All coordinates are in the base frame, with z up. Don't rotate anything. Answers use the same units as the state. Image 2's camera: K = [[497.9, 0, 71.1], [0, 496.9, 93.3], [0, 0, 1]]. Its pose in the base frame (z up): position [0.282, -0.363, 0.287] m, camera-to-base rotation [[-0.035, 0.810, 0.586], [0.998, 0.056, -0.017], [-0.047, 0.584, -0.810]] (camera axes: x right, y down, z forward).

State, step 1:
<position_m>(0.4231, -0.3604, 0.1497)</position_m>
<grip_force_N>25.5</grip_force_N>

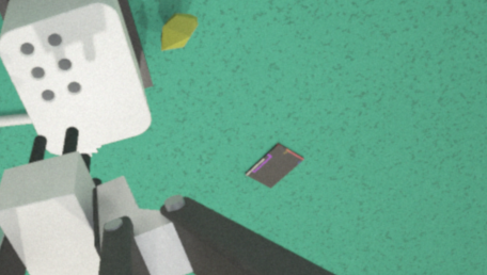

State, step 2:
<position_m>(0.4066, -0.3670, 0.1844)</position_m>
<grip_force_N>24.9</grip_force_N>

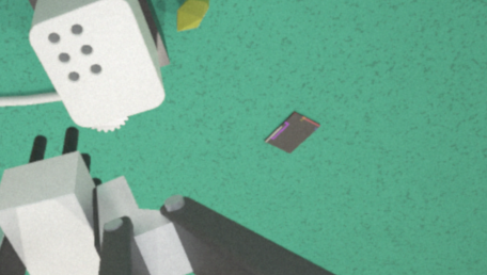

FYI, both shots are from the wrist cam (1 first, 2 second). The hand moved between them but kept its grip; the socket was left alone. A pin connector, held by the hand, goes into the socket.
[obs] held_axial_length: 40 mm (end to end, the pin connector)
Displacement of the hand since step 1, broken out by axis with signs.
(-0.0165, -0.0066, 0.0347)
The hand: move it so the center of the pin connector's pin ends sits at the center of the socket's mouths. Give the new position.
(0.4082, -0.3678, 0.1072)
